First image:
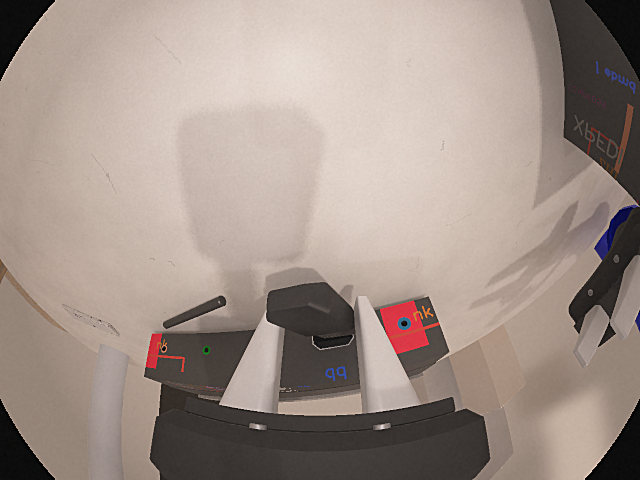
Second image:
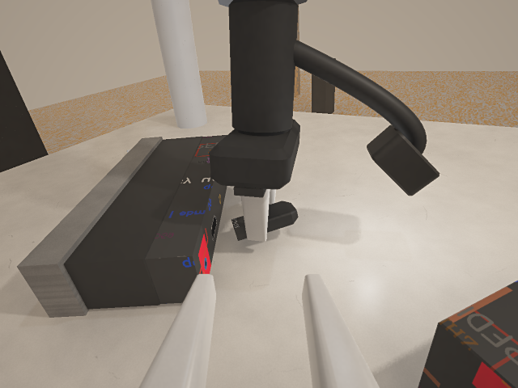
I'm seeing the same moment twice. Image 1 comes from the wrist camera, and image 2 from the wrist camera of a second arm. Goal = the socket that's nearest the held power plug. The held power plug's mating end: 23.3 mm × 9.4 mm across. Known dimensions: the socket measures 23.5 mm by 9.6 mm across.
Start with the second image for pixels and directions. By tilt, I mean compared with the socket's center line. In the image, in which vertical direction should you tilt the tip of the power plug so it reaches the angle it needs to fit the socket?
Up

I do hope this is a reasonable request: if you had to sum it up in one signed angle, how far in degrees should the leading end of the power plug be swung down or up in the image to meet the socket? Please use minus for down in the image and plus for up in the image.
+14°
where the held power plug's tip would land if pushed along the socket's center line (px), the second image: (213, 230)
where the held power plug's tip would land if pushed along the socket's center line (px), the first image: (341, 337)
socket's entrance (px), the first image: (333, 339)
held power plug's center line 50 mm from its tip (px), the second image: (292, 210)
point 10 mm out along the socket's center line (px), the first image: (330, 334)

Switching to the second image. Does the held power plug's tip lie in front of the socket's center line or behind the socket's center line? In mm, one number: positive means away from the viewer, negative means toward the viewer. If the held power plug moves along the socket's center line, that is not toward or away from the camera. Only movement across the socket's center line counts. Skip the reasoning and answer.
-3.9
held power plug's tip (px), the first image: (338, 327)
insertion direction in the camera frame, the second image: [-1.00, 0.07, 0.05]
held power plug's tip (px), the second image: (234, 228)

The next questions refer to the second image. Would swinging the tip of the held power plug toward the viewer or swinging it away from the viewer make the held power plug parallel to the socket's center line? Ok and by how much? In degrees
away, 8°
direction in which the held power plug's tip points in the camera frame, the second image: [-0.95, 0.29, -0.12]

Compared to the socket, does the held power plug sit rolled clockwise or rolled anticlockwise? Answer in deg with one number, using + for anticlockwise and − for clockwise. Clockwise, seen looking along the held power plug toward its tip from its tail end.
-6

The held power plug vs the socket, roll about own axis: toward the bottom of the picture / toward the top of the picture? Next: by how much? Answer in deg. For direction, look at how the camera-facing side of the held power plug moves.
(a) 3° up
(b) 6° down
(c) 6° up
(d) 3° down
c
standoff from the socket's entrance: 16.9 mm
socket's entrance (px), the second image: (213, 226)
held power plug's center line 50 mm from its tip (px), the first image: (289, 299)
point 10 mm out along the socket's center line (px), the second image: (226, 225)
